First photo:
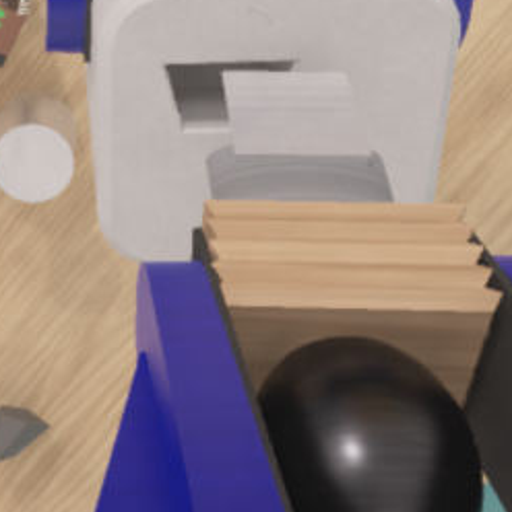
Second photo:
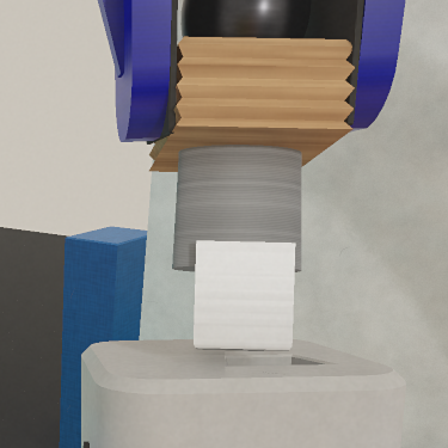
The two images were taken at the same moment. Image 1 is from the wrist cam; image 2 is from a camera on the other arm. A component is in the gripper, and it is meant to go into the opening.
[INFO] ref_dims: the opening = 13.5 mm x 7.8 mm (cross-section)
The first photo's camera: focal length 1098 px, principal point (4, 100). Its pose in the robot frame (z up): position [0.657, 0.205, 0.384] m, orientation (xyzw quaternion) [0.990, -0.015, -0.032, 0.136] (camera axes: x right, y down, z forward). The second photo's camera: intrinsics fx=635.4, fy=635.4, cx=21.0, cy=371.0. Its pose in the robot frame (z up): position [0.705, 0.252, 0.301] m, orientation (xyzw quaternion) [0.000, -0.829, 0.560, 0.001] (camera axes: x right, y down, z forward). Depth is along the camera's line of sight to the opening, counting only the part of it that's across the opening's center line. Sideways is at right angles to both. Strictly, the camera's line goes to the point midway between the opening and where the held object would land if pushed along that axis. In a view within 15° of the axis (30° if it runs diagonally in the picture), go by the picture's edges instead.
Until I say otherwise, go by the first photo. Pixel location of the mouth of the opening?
(227, 97)

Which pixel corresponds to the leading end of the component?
(279, 97)

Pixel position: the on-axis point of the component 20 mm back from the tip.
(309, 231)

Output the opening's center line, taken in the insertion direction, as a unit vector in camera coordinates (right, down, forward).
[0.03, -0.45, 0.89]

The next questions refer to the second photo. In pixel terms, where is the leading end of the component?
(233, 349)

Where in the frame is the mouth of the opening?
(269, 359)

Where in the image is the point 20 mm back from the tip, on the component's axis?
(238, 196)

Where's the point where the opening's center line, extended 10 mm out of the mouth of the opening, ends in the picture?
(273, 283)

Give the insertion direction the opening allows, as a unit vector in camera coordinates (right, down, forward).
[0.02, 0.98, 0.18]

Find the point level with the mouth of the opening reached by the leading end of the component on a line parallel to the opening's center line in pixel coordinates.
(233, 361)

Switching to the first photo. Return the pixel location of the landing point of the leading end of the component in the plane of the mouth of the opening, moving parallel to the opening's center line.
(276, 90)

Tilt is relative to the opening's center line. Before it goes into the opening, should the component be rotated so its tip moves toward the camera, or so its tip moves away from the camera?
It should be rotated so its tip moves away from the camera.

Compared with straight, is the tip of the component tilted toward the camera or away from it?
The tip is tilted 8° toward the camera.

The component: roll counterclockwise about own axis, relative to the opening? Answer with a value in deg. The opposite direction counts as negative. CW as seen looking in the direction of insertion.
-1

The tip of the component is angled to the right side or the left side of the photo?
It is angled to the right side.

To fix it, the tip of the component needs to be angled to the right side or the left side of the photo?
It needs to be angled to the left side.

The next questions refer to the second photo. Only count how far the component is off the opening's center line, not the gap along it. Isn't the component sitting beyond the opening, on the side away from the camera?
No

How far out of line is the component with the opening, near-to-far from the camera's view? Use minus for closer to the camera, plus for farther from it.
-2.3 mm
